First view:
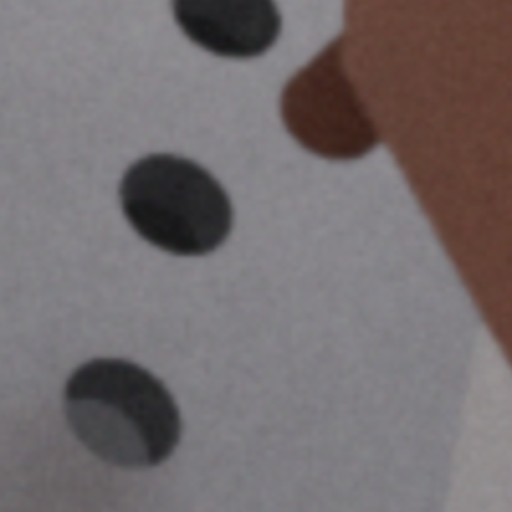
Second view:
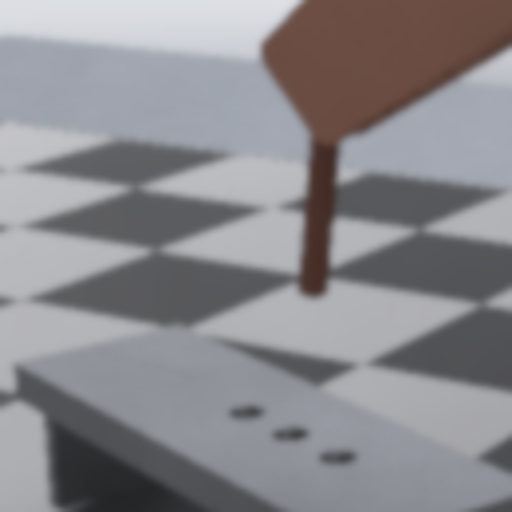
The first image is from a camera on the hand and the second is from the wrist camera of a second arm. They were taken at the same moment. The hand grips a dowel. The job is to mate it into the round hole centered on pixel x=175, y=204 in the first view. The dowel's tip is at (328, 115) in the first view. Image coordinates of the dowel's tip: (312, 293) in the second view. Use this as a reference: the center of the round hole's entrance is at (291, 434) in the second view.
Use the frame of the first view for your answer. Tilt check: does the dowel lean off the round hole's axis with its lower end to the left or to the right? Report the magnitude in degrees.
Can't tell exactly from this view: probably between 13.0° left and 15.0° right. I'd look again from closer, or from another side.

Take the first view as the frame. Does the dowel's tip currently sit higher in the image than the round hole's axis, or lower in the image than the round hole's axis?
lower

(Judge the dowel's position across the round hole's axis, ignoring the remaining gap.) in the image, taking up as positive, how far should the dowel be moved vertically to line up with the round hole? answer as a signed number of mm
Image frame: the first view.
+4.4 mm

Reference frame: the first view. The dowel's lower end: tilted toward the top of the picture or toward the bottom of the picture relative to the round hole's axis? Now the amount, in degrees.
Hard to tell from this view: probably between 17.0° up and 12.0° down. I'd look again from closer, or from another side.

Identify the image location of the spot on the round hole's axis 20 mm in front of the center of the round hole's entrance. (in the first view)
(284, 44)

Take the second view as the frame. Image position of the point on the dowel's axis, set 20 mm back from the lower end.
(323, 162)

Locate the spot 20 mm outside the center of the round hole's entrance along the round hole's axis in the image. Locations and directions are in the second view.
(285, 303)

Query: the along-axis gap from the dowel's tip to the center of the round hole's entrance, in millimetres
22.0 mm

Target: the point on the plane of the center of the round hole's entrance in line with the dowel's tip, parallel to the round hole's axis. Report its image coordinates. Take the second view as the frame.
(317, 438)

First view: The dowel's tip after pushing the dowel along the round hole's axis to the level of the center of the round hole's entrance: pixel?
(202, 286)
